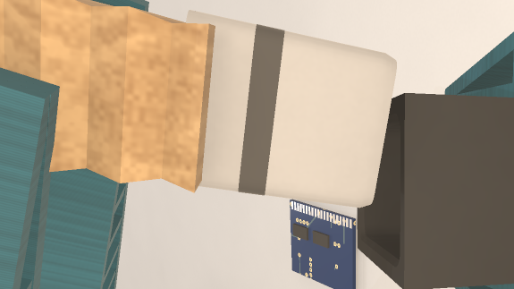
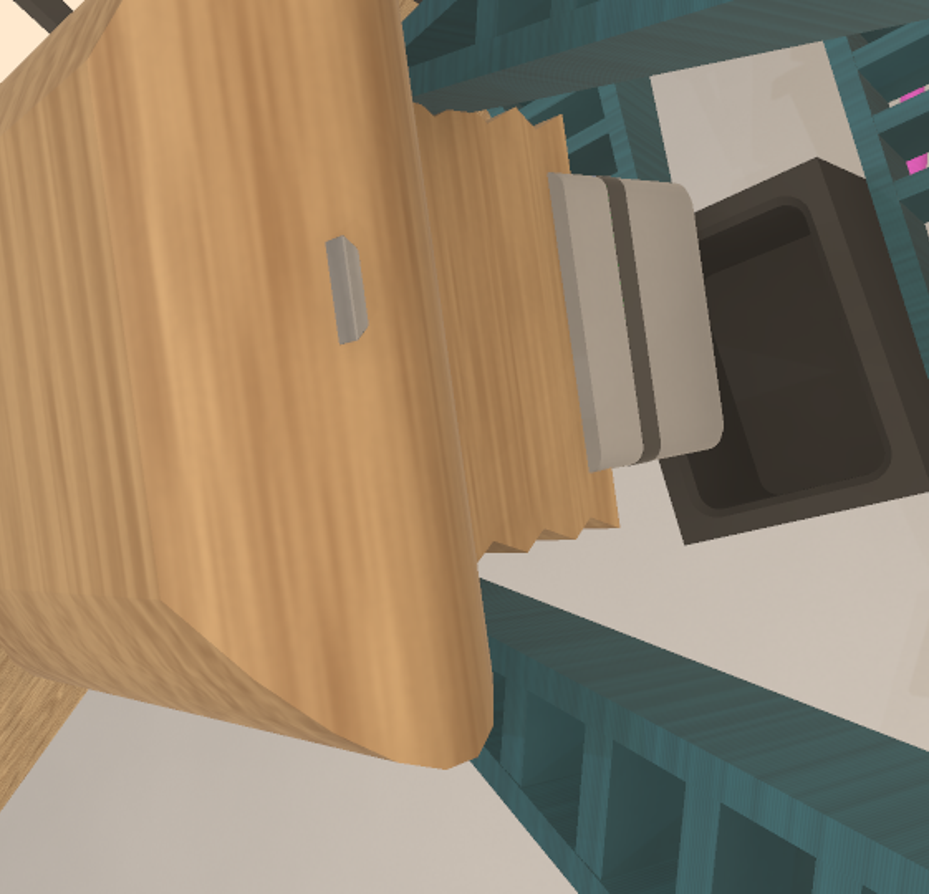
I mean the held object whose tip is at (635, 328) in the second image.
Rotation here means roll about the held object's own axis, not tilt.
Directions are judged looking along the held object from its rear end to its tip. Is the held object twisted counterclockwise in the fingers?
Yes
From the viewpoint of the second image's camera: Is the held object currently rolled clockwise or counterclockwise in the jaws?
Counterclockwise
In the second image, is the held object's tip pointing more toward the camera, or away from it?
Away
